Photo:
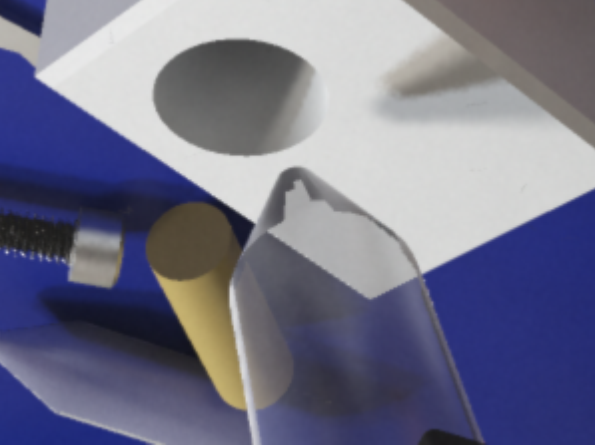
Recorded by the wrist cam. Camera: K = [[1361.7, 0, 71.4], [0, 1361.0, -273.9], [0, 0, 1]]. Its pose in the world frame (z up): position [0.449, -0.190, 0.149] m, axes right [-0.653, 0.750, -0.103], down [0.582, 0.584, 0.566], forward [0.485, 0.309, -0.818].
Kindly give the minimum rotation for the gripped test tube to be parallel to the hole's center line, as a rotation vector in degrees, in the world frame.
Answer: [-7, 17, 0]
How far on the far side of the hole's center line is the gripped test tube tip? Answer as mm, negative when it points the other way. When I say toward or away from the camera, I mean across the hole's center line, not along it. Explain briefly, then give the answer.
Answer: Tip at [296, 184], hole at [240, 99]
Gap along the axis ≈ 8.1 mm
Pushed straight in, it lands at [293, 117]
Its miss has a component of 16.6 px away from the camera
Scale that way ≈ 6.65 px/mm
Offset = 16.6 / 6.65 = 2.5 mm
So: 2.5
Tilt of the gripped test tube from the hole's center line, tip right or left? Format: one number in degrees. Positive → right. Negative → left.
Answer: -8
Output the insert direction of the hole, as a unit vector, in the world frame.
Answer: [0.00, 0.00, -1.00]
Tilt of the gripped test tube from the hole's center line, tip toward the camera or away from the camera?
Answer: away
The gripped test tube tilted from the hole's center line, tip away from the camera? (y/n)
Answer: yes
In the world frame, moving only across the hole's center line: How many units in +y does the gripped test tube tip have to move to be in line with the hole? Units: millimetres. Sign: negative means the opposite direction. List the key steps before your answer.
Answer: Move right ≈ -5.3 mm, along [-0.72, 0.69, 0.00]
Move away from the camera ≈ -2.5 mm, along [0.69, 0.72, 0.00]
y: -5.3 × 0.69 + -2.5 × 0.72 = -5.5 mm
So: -5.5
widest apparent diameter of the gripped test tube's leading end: 43 px
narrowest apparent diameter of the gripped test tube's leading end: 36 px
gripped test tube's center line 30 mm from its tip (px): [363, 434]
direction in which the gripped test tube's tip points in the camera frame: [-0.01, -0.30, 0.95]
